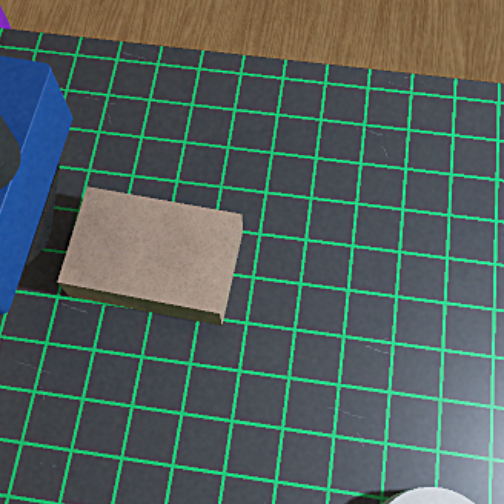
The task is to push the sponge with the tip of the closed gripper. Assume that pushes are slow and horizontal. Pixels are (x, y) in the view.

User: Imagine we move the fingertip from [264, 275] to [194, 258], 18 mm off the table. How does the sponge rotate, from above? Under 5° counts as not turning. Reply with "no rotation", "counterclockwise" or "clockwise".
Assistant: no rotation
